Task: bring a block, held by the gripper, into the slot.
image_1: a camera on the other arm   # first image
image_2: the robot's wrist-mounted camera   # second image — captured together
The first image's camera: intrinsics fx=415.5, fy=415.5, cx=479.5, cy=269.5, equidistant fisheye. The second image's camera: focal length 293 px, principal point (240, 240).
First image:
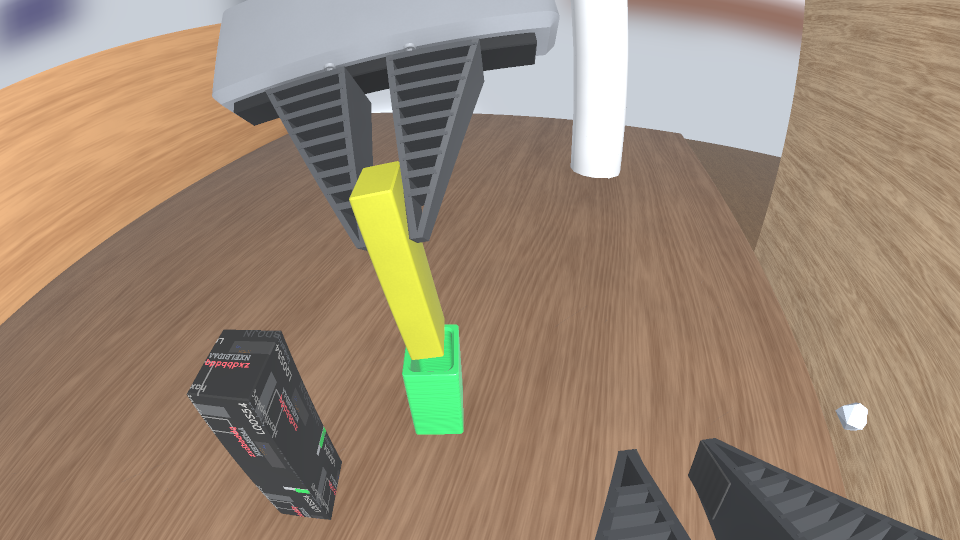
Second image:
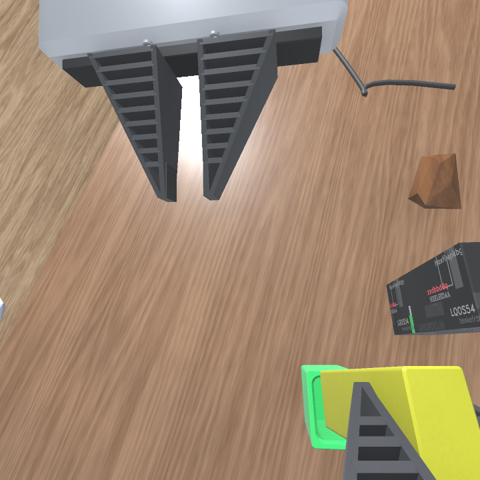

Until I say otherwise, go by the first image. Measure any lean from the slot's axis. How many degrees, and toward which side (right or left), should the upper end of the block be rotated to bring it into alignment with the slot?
8° to the right

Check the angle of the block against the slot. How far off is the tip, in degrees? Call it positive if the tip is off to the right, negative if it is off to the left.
+8°

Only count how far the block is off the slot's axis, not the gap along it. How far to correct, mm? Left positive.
-0.9 mm

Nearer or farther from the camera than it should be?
nearer

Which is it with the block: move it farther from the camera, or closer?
Move it farther from the camera, 6.8 mm.

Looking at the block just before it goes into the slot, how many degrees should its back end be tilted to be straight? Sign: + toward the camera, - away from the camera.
-4°

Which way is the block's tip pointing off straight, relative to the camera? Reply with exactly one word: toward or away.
away
